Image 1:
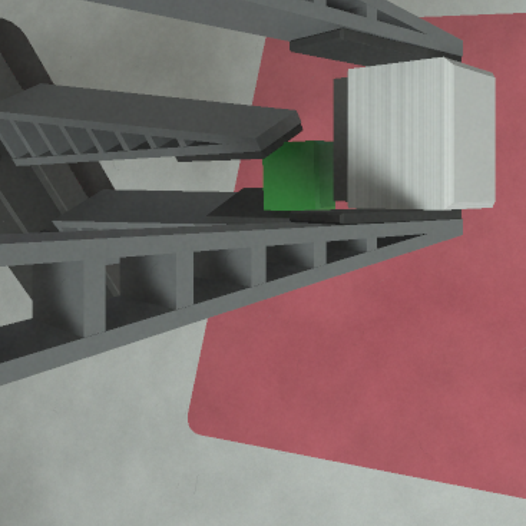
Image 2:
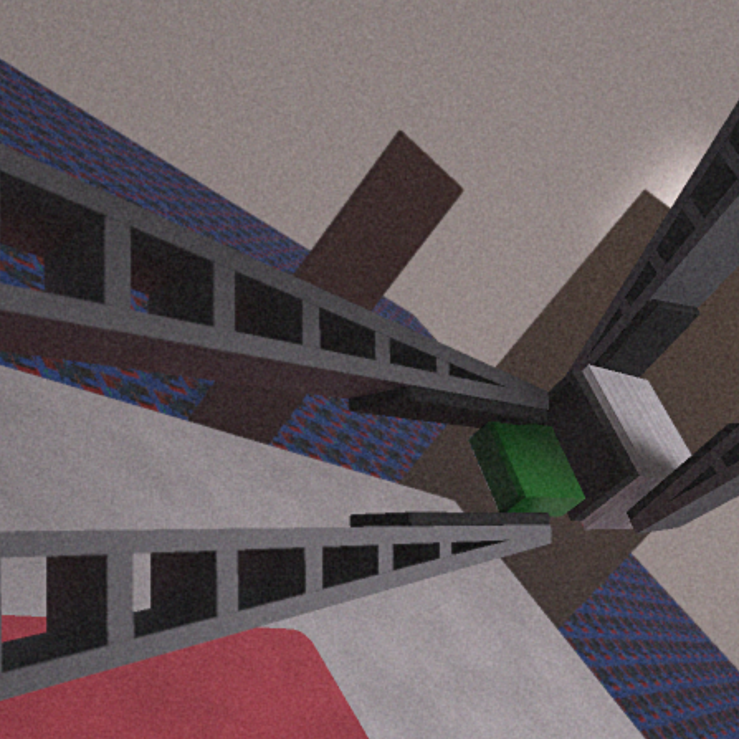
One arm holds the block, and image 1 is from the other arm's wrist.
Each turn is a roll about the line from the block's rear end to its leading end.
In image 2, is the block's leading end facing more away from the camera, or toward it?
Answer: away
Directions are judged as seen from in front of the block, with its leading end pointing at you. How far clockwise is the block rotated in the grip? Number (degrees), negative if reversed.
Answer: 28.9
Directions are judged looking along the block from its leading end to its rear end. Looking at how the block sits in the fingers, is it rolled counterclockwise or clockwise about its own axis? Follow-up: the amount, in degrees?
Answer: clockwise, 28.9°
